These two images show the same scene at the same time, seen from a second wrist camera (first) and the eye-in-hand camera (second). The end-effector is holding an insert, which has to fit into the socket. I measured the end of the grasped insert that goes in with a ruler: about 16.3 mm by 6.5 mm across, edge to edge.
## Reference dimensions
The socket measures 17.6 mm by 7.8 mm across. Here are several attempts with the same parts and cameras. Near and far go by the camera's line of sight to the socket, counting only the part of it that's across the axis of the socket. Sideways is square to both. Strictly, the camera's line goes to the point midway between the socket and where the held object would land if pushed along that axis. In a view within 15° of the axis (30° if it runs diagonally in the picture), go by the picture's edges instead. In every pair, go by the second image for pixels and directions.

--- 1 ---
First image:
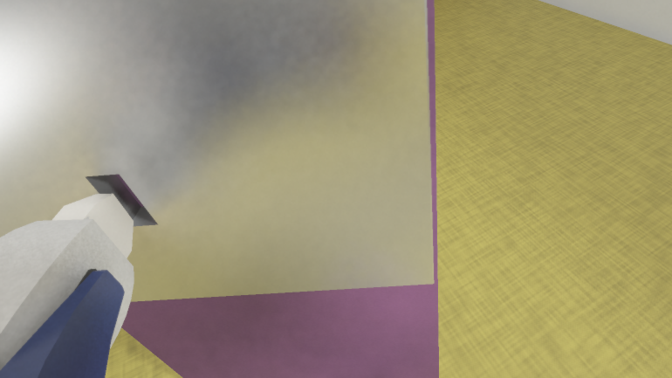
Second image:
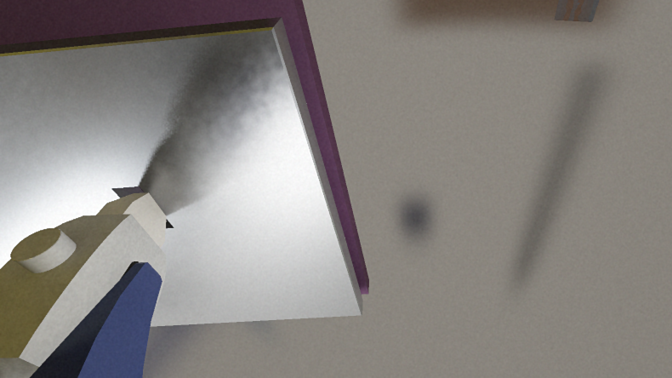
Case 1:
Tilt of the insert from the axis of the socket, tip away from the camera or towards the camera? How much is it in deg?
0 degrees
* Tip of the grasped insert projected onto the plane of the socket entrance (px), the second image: [151, 204]

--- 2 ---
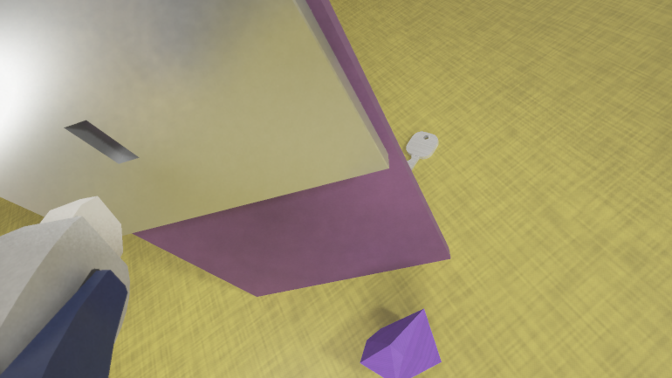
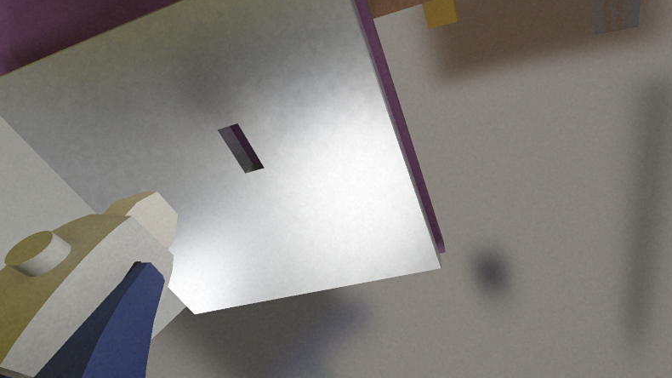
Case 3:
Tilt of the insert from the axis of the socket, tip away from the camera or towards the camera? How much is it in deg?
13 degrees towards
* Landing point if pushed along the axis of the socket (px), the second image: [210, 158]

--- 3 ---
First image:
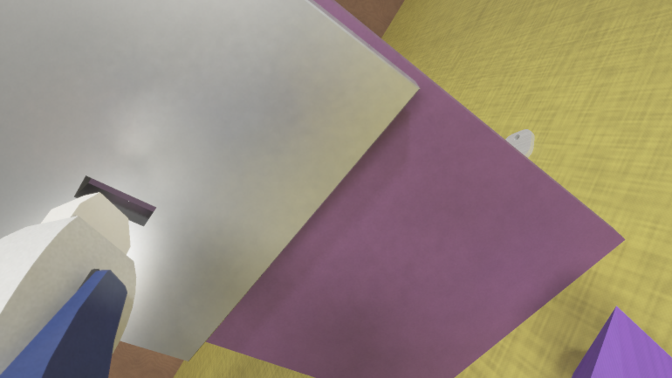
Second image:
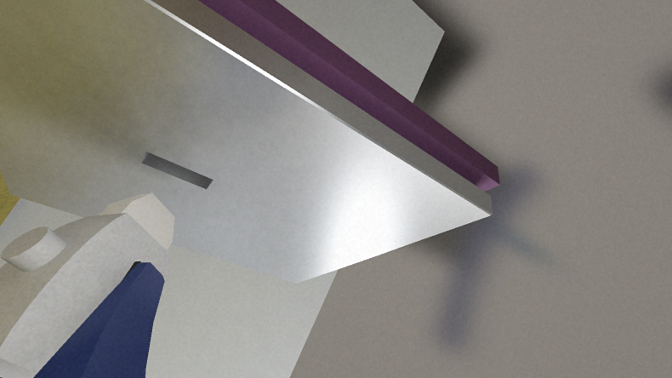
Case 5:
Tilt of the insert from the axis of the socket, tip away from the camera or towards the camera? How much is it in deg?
12 degrees away
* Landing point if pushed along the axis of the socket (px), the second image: [174, 179]

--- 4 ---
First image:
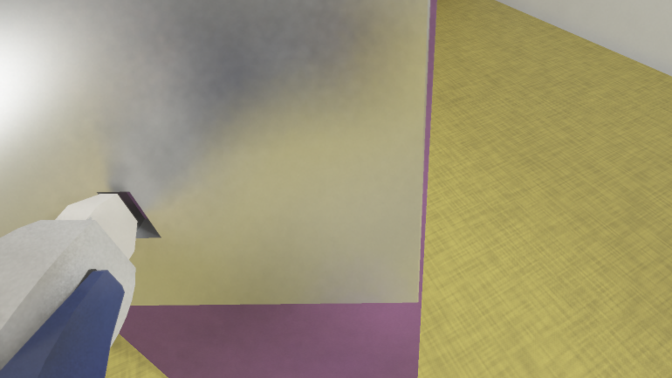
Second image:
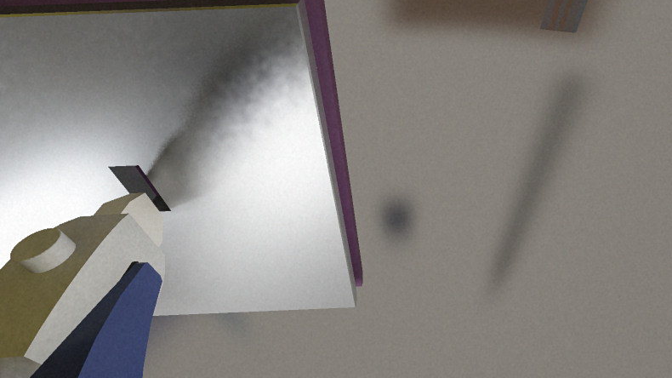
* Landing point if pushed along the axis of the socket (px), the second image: [149, 201]

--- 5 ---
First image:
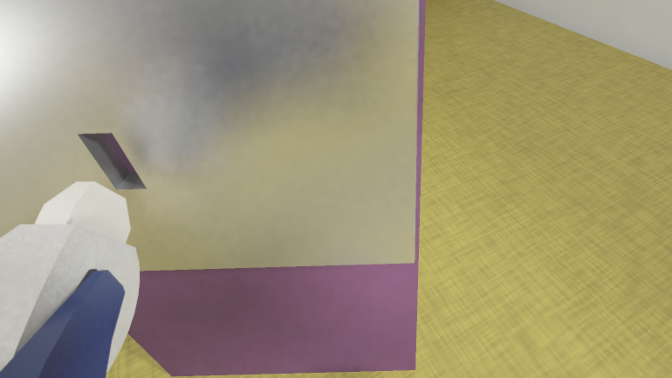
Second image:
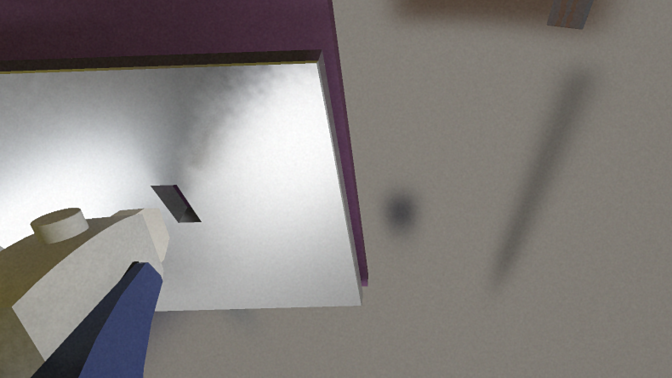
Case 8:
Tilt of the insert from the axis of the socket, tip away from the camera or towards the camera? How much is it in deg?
18 degrees away
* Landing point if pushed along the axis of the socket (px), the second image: [171, 202]

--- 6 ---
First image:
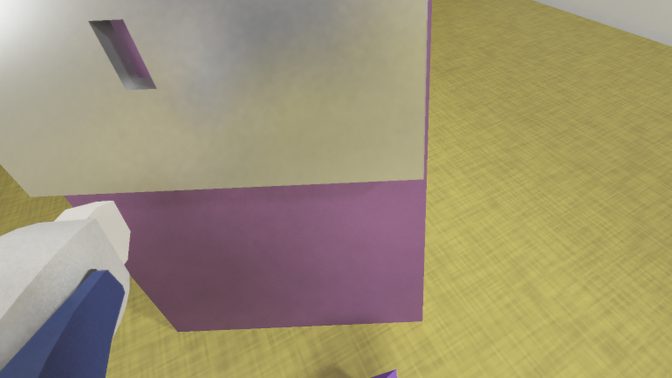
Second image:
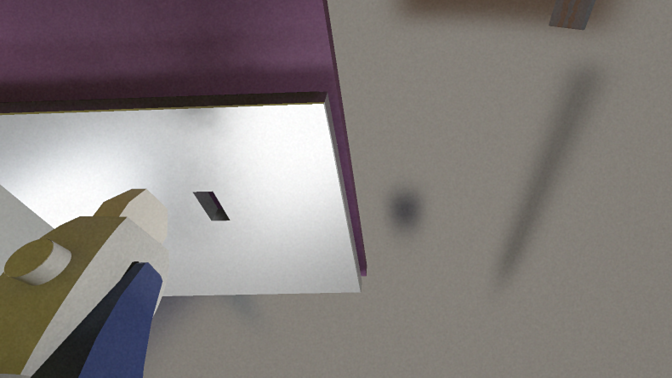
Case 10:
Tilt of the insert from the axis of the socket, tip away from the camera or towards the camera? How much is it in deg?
7 degrees towards
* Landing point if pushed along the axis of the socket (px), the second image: [190, 145]
